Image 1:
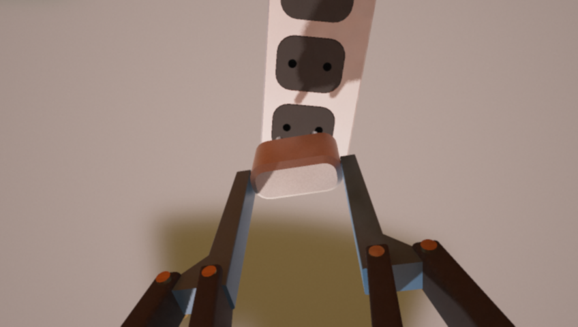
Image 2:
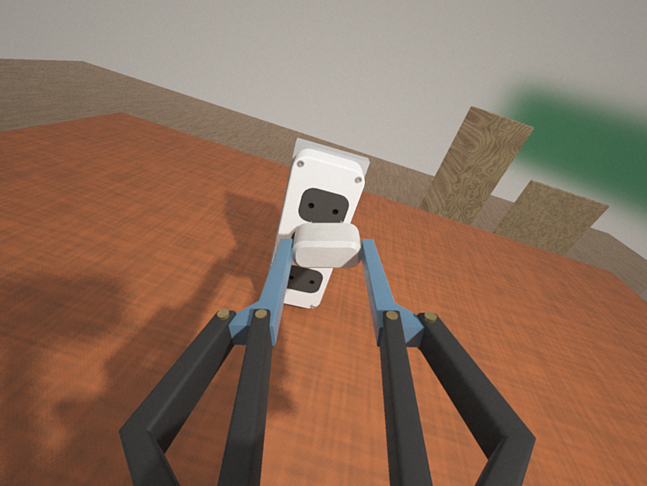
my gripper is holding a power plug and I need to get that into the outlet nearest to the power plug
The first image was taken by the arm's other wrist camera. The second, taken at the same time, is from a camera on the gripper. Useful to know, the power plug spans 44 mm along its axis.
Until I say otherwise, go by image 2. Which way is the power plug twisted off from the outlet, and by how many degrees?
Counterclockwise, 15.4°
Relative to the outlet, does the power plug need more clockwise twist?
Yes.
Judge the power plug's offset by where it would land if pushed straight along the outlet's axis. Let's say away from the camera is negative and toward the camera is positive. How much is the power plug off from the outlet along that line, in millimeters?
-2.6 mm
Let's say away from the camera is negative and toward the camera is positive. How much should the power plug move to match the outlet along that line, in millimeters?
+2.6 mm
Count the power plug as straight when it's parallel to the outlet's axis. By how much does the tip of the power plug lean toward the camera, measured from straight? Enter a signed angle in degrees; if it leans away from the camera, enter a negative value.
-2.6°
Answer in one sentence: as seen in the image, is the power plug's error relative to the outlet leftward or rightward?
Its error is rightward.
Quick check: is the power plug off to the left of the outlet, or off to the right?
It's off to the right.
